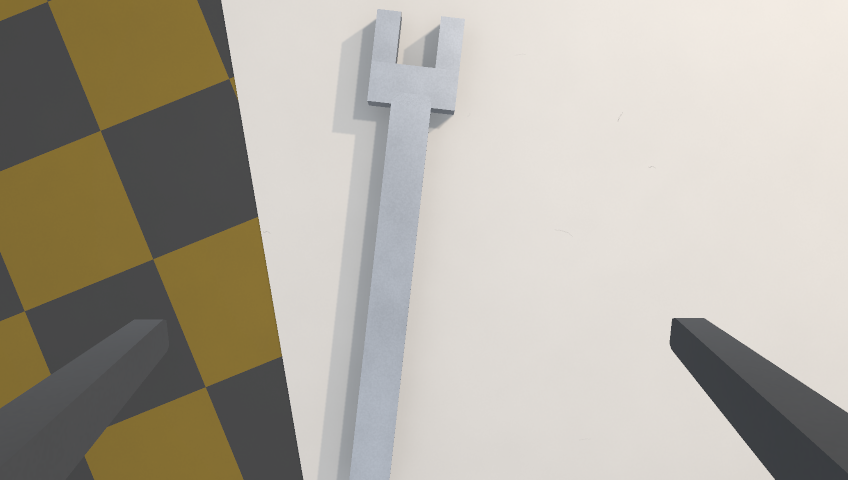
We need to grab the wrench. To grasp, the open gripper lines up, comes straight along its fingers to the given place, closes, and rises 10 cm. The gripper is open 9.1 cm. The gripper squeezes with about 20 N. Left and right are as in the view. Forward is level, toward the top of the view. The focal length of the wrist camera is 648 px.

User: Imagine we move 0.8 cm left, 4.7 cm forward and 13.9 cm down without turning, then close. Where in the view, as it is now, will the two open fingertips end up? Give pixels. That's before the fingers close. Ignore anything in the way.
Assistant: [283, 161] and [513, 160]

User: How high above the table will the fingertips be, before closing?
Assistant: 1.3 cm

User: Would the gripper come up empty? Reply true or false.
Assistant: true
